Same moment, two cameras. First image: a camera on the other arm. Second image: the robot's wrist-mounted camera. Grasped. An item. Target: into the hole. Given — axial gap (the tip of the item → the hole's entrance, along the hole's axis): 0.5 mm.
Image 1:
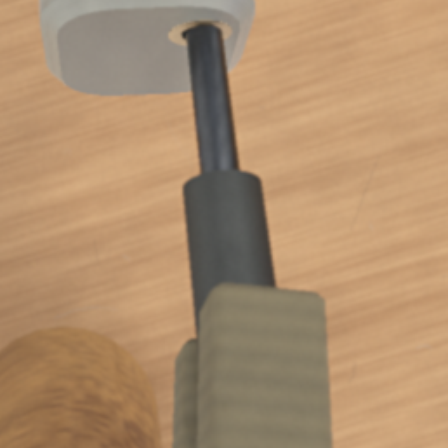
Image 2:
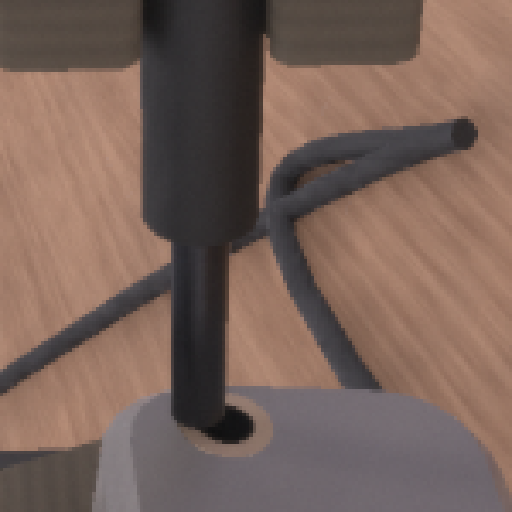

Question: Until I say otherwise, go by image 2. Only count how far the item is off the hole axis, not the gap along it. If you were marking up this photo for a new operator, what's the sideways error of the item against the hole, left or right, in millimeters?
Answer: Left, 2.0 mm
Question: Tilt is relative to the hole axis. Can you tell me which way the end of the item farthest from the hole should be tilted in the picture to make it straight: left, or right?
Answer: Right
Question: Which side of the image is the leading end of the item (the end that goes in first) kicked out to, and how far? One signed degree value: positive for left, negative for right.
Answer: -8°
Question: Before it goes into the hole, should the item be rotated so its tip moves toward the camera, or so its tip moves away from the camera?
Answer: It should be rotated so its tip moves toward the camera.
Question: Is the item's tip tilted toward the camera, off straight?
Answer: No.
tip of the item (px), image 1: (203, 30)
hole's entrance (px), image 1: (200, 33)
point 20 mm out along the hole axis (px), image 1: (215, 213)
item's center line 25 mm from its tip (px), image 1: (229, 255)
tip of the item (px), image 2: (197, 416)
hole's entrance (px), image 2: (225, 424)
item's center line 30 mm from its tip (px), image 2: (202, 56)
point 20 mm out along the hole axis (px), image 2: (270, 197)
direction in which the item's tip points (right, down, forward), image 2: [0.02, 0.83, 0.56]
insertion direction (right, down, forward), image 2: [-0.11, 0.82, 0.56]
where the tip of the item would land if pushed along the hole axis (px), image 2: (196, 421)
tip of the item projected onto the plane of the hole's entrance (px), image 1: (203, 25)
